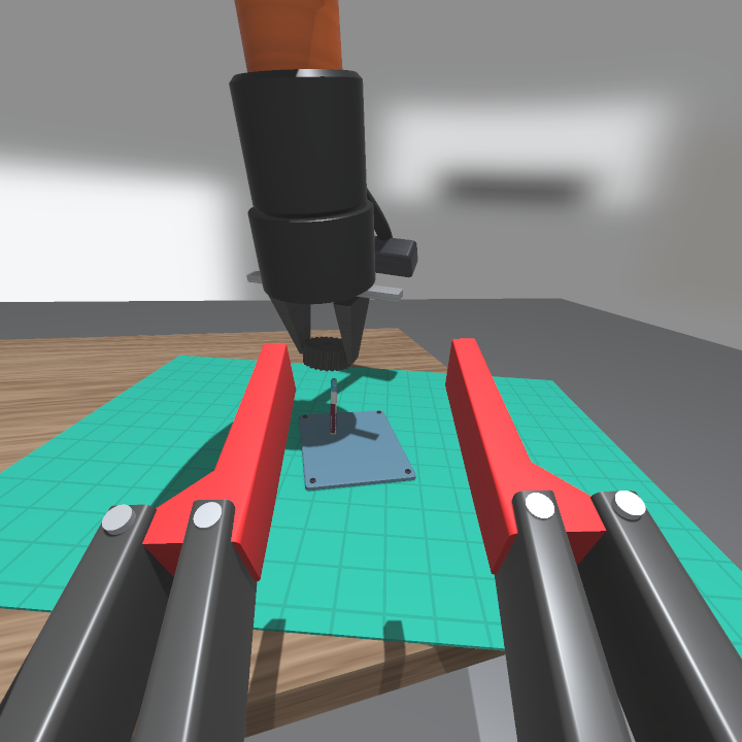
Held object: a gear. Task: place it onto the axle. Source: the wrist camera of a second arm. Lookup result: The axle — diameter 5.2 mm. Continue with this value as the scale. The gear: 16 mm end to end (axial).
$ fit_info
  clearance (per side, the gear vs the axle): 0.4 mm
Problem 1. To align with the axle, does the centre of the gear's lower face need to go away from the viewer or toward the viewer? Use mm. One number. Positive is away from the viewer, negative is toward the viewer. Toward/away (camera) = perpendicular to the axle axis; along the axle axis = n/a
-2.7
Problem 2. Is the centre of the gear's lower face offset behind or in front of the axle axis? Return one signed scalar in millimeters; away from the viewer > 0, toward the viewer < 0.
2.7
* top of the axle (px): [334, 378]
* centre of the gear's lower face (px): [327, 362]
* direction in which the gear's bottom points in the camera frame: [-0.10, 0.93, 0.37]
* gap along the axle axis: 13.3 mm
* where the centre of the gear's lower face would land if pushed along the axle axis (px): [327, 377]
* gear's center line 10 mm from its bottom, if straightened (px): [327, 350]
